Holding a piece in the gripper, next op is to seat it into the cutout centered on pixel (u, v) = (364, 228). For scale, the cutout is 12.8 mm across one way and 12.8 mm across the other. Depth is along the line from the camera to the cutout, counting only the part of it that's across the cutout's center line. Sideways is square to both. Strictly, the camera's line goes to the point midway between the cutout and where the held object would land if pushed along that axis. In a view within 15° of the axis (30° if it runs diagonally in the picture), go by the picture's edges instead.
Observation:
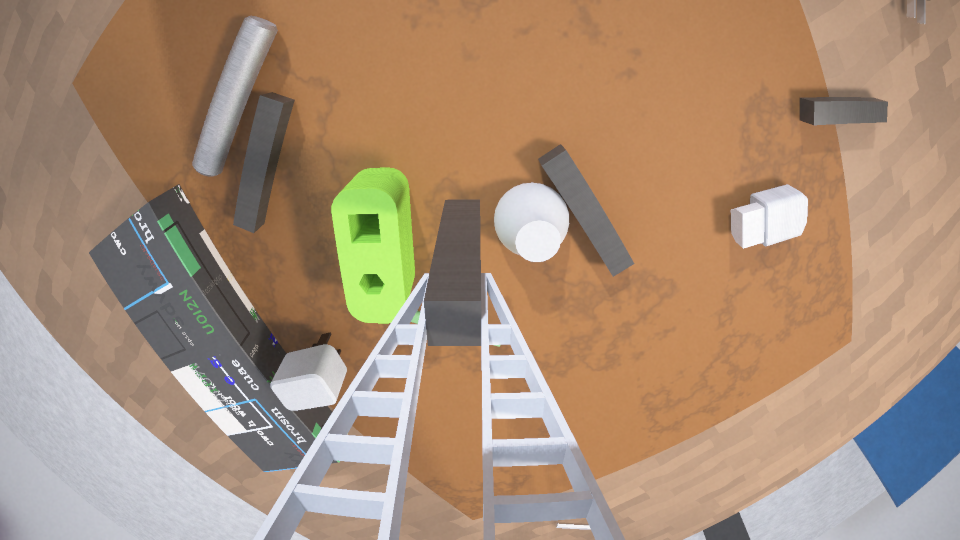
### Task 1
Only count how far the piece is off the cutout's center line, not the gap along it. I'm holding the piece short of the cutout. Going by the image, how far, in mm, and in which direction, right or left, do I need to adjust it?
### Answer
34 mm, left
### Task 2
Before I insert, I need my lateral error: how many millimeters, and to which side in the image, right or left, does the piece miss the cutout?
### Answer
34 mm, right
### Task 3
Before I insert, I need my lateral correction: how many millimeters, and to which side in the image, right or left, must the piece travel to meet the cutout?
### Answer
34 mm, left
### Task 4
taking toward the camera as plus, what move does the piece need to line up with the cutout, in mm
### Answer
-25 mm
